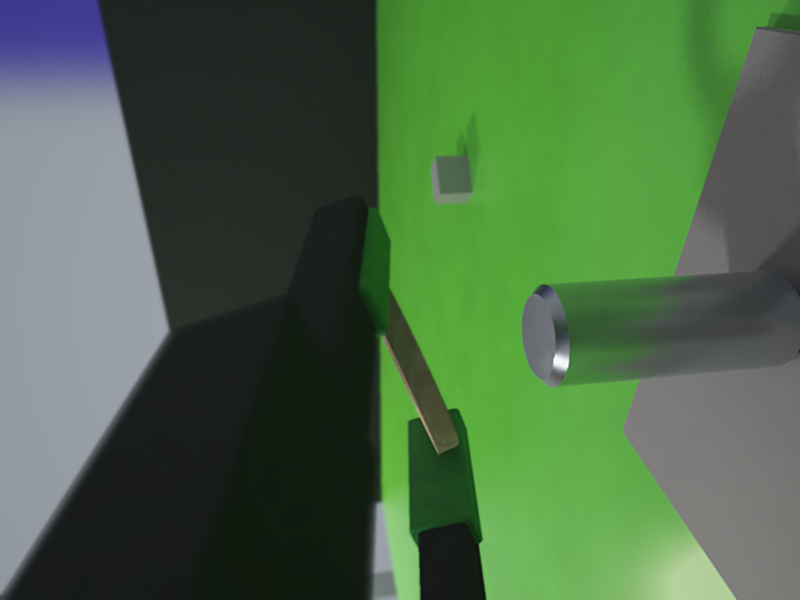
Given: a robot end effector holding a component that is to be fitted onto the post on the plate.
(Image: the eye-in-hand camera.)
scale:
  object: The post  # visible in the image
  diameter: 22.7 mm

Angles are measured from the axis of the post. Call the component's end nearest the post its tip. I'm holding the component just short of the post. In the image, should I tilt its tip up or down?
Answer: Down
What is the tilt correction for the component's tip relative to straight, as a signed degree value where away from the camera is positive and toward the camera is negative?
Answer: +6°
